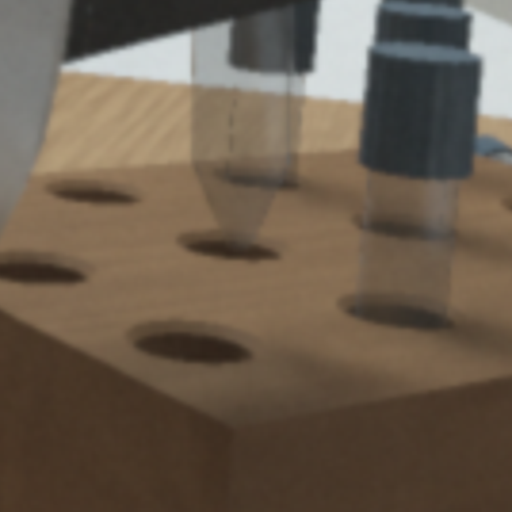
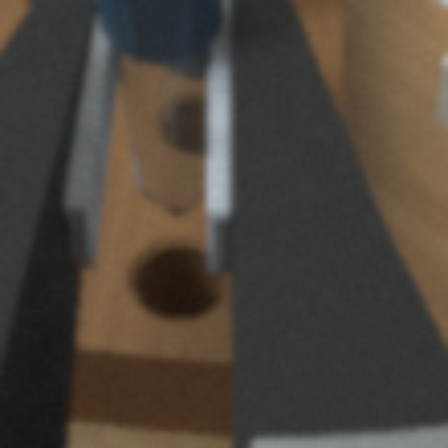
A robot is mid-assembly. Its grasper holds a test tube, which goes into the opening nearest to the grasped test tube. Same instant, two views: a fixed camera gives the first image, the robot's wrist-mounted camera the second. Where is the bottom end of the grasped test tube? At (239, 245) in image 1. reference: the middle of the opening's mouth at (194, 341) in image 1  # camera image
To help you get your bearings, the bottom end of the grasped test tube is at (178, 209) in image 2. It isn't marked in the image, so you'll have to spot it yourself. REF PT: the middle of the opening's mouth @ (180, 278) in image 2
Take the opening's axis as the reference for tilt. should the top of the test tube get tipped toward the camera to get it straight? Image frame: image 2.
no
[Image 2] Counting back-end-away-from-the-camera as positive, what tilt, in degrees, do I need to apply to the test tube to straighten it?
6 degrees
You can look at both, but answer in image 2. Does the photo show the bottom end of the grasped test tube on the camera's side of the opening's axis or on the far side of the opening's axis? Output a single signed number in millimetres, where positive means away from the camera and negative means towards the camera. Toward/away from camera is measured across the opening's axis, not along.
5.8
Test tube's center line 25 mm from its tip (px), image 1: (242, 32)
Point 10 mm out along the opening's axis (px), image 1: (201, 254)
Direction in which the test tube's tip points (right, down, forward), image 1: [-0.01, 0.99, 0.17]
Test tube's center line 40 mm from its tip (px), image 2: (163, 36)
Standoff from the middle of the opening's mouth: 10.4 mm
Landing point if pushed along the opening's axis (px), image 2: (181, 247)
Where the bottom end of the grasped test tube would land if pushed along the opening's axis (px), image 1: (231, 333)
